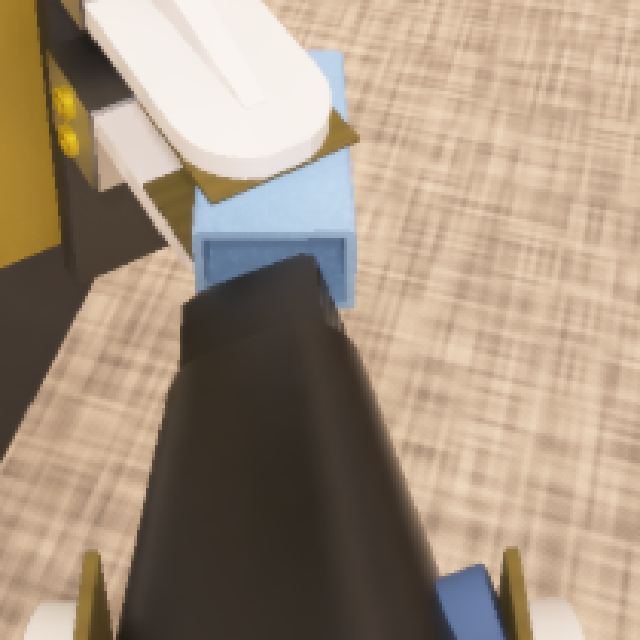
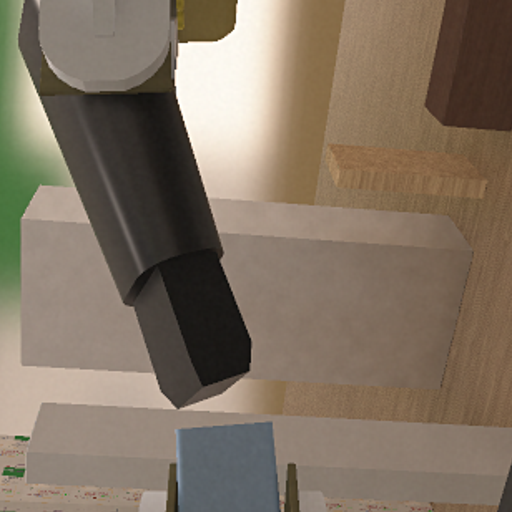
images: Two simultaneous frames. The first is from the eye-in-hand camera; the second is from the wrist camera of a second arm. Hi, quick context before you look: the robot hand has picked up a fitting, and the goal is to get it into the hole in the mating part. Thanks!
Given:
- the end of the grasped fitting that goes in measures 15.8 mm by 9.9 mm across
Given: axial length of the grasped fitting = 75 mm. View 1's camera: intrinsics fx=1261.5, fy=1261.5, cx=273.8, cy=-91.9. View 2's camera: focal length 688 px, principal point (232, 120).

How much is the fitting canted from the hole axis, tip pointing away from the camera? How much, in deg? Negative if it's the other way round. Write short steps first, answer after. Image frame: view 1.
If it were straight, the fitting would be seen about 49° from end-on
It's seen about 32° from end-on
Its back end leans 49 - 32 = 17° closer to the camera, so its tip points farther from the camera
=> 17
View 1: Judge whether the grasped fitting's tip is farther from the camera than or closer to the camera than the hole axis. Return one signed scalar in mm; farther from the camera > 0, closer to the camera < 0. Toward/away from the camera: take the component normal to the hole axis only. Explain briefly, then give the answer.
View 1: tip at (262, 299), hole at (274, 271)
View 2: tip at (213, 390), hole at (222, 428)
Let g be the gap along the axis, d the offset away from view 1's camera, and s the offset to the right in view 1
s ≈ -1.4 mm
In view 1 it looks 3.1 mm out along the axis: 0.74 g + 0.68 d = 3.1
In view 2 it looks -1.0 mm across the axis (right is positive): 1.0 d - 0.01 s = -1.0
Solving: g = 5.1 mm, d = -1.0 mm
=> -1.0
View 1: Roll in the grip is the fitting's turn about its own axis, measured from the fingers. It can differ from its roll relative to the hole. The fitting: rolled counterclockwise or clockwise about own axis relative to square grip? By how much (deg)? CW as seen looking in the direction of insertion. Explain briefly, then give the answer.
Across its tip, its midline runs from (213, 318) to (313, 281)
Square in the fingers, that would run from (209, 302) to (316, 297)
So it's rolled about 20° counterclockwise
=> counterclockwise, 20 degrees
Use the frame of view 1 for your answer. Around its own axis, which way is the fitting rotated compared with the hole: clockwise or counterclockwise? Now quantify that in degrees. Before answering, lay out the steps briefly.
Across its tip, its midline runs from (213, 318) to (313, 281)
Matched to the hole, that would run from (209, 302) to (316, 297)
So it's rolled about 20° counterclockwise
=> counterclockwise, 20 degrees
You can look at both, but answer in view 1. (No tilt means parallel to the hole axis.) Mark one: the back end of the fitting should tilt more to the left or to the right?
left
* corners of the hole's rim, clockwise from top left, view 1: (202, 239), (346, 238), (345, 302), (206, 304)
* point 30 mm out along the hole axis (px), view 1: (274, 506)
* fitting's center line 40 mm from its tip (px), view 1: (281, 562)
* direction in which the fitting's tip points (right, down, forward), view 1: [-0.05, -0.25, 0.97]
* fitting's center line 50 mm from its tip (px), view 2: (116, 117)
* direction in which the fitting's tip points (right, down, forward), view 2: [0.36, 0.82, -0.45]
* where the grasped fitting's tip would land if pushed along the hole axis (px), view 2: (215, 428)
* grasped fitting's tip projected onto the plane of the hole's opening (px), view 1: (263, 265)
